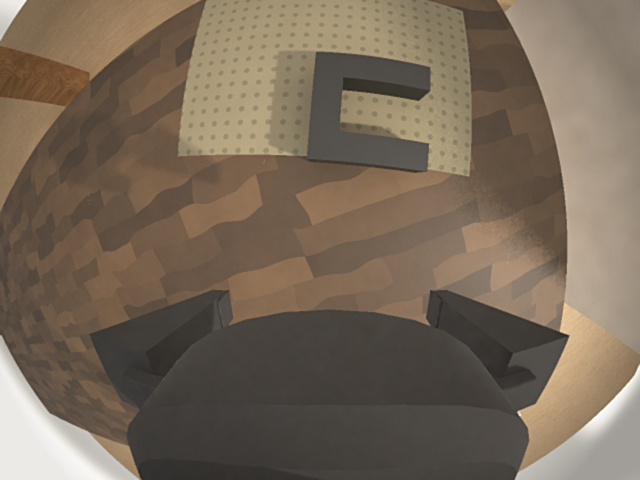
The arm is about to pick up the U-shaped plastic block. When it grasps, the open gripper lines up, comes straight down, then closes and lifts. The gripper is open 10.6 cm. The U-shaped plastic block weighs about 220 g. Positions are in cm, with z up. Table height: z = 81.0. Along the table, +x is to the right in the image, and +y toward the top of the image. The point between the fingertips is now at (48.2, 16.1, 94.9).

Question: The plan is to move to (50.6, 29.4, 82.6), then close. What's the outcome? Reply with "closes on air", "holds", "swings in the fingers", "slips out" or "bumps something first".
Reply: holds

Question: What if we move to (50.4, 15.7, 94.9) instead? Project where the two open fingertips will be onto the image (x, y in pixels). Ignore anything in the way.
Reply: (272, 312) and (462, 306)

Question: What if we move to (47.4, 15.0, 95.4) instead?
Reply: (218, 324) and (414, 327)

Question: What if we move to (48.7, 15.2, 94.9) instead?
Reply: (241, 318) and (433, 317)

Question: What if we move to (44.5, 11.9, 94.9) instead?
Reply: (190, 354) and (356, 366)

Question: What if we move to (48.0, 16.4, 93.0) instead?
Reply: (239, 284) and (415, 284)

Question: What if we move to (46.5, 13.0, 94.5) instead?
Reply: (216, 343) and (391, 348)

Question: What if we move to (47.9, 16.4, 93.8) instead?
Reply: (233, 290) and (417, 290)

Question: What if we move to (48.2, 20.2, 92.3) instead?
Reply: (240, 221) and (420, 220)
